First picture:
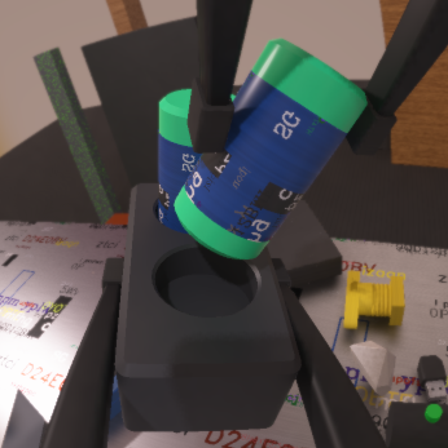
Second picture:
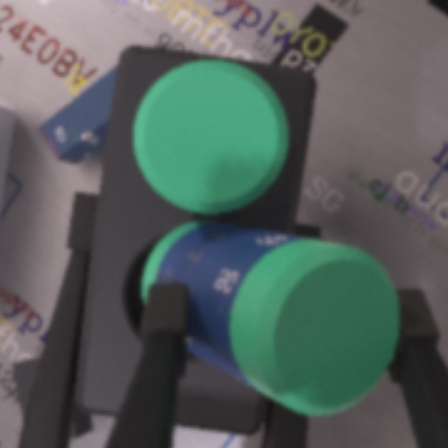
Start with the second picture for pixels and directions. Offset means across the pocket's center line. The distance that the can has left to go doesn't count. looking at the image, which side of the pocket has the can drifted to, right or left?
right
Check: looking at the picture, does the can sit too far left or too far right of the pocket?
Too far right
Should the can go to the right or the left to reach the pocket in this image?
The left
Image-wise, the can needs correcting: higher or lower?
Lower
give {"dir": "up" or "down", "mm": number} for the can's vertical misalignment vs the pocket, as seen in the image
{"dir": "up", "mm": 5.2}
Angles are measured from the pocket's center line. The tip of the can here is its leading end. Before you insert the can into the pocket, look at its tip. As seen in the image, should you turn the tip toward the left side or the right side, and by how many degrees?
The right side, 26 degrees
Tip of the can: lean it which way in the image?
Right
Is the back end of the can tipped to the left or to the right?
right
